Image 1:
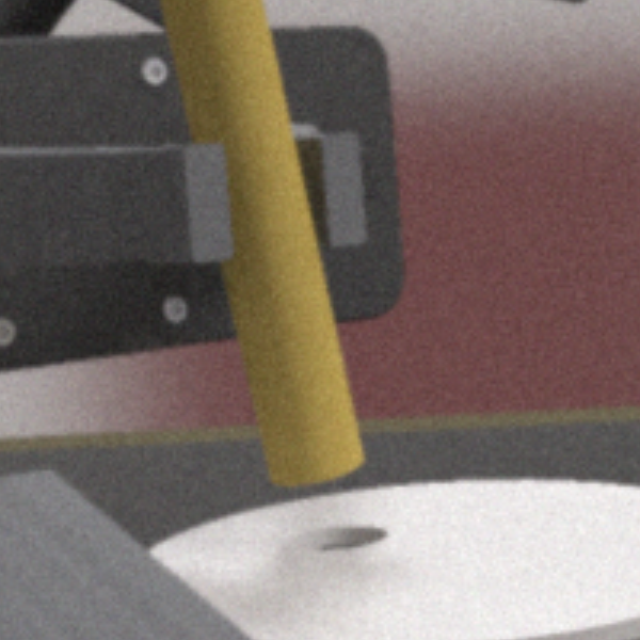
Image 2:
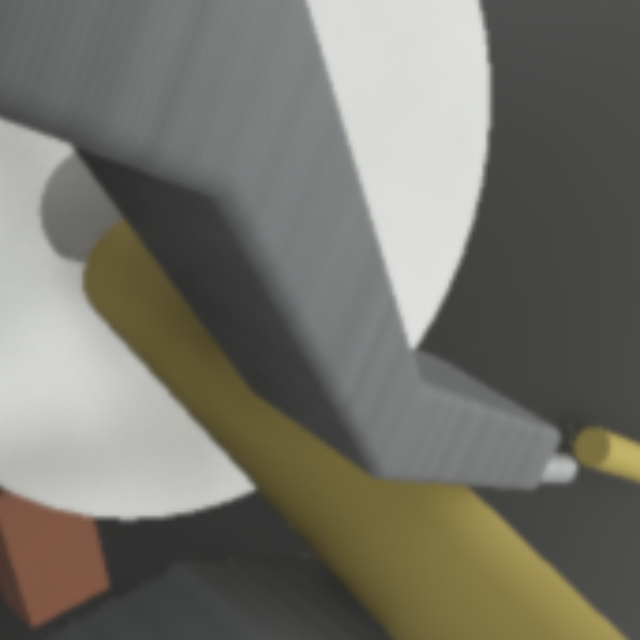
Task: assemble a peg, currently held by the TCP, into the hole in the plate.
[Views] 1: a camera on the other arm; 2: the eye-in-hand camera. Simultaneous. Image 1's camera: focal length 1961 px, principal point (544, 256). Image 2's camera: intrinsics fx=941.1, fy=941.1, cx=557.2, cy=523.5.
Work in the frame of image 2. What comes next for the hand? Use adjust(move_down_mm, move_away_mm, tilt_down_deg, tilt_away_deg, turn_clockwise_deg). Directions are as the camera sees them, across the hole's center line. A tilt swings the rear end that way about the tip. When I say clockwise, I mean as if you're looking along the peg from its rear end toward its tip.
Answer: adjust(-3.2, 0.2, -10, -3, 0)
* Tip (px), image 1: (317, 468)
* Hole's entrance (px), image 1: (340, 537)
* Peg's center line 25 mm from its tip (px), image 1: (283, 319)
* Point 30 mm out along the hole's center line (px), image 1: (329, 354)
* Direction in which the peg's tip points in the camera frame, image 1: [0.19, 0.96, 0.21]
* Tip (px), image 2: (147, 270)
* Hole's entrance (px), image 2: (103, 209)
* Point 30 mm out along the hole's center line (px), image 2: (267, 313)
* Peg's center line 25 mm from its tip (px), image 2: (275, 401)
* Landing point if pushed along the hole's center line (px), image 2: (88, 231)
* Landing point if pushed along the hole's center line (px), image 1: (321, 539)
